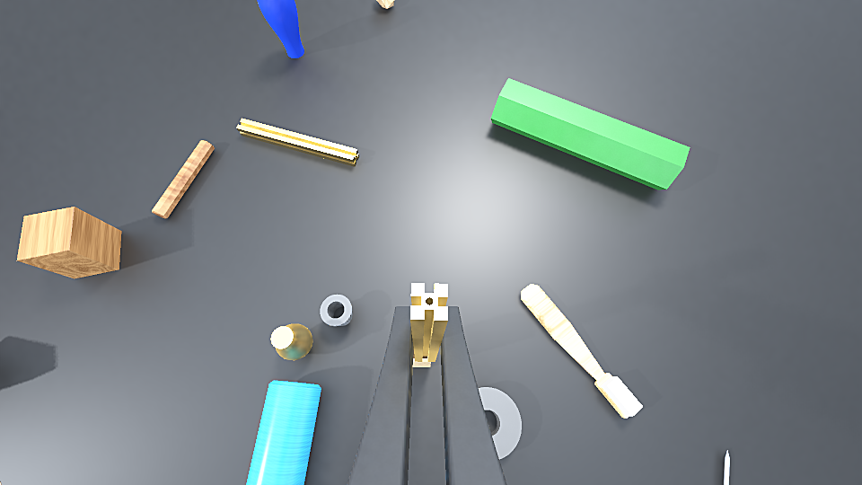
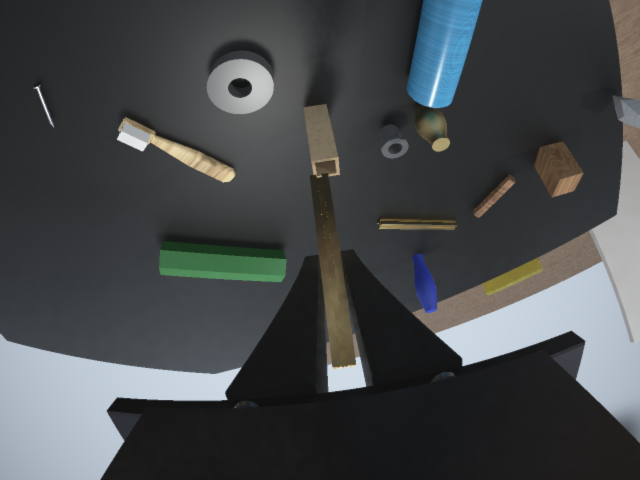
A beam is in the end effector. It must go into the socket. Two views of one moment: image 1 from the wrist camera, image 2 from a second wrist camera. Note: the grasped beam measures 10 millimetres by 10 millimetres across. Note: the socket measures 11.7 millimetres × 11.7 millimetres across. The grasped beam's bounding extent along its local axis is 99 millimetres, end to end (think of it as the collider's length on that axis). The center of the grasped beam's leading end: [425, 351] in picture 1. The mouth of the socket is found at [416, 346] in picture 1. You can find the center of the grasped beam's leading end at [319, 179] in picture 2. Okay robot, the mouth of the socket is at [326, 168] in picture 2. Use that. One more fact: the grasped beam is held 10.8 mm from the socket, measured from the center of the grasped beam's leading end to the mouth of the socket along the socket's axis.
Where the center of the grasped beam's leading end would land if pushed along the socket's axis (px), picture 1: [425, 353]
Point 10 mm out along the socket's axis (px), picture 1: [416, 344]
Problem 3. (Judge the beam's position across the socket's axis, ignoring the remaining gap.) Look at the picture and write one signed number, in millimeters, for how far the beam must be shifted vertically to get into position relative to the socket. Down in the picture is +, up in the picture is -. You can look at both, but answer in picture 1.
-3.4 mm
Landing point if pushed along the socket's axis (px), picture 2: [317, 165]
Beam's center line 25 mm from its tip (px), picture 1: [425, 343]
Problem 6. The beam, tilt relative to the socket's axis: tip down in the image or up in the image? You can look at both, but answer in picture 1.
Down
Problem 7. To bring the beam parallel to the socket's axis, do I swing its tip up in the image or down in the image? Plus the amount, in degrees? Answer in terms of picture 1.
2° up
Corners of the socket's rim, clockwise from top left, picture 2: [314, 162], [335, 159], [336, 173], [317, 176]
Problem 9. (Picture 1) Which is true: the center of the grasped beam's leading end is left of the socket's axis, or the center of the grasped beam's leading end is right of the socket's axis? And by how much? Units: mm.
4.7 mm right
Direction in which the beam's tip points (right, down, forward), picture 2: [-0.11, -0.89, 0.45]
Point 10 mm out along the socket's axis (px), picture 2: [328, 181]
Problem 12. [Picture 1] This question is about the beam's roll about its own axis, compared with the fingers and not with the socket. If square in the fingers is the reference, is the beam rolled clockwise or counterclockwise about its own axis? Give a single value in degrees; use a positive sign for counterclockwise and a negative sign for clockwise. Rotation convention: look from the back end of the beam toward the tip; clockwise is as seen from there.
-1
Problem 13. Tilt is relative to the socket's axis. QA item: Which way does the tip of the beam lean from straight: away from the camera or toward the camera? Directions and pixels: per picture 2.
The tip leans 2° toward the camera.
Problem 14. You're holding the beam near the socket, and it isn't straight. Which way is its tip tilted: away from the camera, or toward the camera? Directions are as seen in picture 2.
toward
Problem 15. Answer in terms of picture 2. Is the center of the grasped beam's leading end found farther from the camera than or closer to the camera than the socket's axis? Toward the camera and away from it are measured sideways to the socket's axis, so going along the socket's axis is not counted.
Closer
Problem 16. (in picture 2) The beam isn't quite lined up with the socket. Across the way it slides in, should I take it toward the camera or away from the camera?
away
